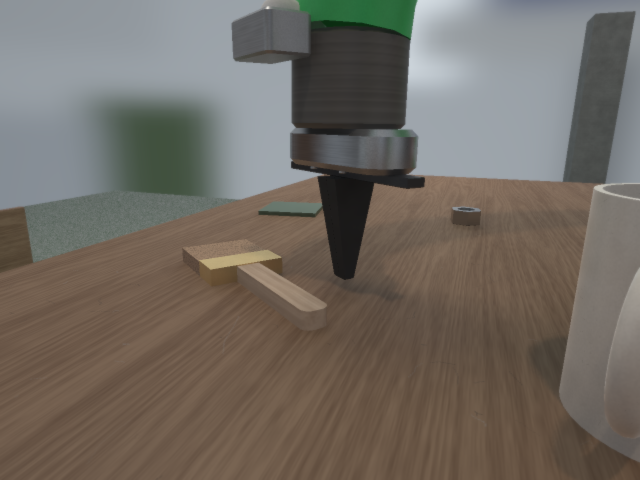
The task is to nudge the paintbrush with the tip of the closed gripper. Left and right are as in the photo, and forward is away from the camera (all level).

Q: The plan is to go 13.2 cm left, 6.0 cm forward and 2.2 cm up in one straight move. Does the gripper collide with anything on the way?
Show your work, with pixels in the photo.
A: Path of the gripper's tip: [343, 277] to [184, 226]
Height above the table: 0.8 cm to 3.0 cm
Nothing is in the way.
Answer: No
